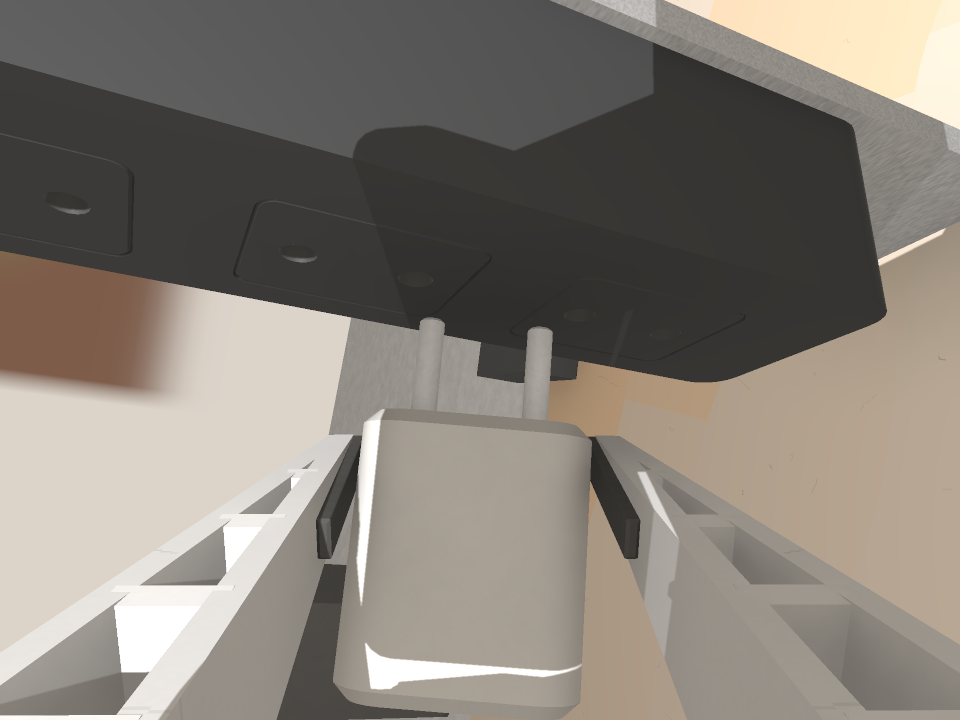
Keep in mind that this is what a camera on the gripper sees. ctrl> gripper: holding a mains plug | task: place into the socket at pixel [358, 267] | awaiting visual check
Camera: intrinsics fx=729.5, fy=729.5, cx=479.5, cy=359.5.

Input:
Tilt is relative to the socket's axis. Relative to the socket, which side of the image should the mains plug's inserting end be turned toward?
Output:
Left
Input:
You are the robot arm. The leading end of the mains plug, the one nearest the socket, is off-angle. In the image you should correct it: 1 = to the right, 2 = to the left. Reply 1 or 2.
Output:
2
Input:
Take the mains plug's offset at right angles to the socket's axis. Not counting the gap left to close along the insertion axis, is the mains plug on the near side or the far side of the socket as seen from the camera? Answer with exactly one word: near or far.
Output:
far
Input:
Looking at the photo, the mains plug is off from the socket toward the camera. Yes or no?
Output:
No
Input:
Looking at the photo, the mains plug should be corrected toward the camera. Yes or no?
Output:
Yes
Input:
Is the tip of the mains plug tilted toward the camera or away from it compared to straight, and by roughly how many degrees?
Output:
Toward the camera, 6°
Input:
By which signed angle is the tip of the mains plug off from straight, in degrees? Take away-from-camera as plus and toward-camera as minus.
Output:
-6°
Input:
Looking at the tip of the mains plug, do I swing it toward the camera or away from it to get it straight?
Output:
Away
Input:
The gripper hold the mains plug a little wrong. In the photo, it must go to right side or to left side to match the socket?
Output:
Left side
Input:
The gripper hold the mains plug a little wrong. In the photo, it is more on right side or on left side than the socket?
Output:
Right side
